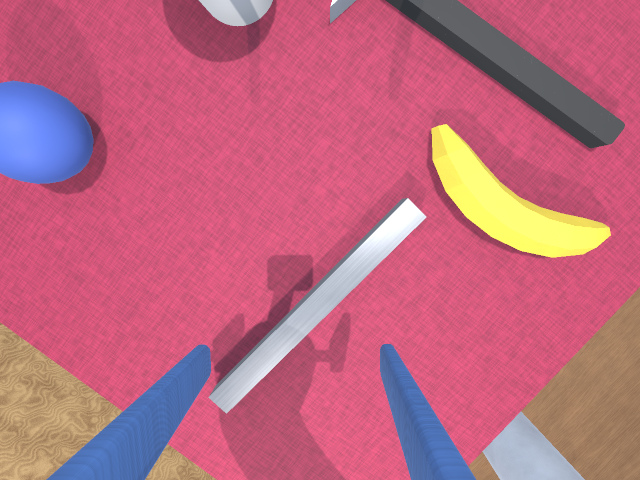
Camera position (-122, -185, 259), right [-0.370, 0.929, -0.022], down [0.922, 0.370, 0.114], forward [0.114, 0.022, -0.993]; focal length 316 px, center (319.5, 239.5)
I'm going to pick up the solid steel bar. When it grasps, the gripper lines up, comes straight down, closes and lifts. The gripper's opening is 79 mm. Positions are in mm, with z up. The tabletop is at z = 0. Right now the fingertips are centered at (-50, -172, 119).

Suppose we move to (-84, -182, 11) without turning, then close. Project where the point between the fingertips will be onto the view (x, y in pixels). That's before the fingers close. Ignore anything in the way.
(313, 250)

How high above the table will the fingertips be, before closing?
11 mm

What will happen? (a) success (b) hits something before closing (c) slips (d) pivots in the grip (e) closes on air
b
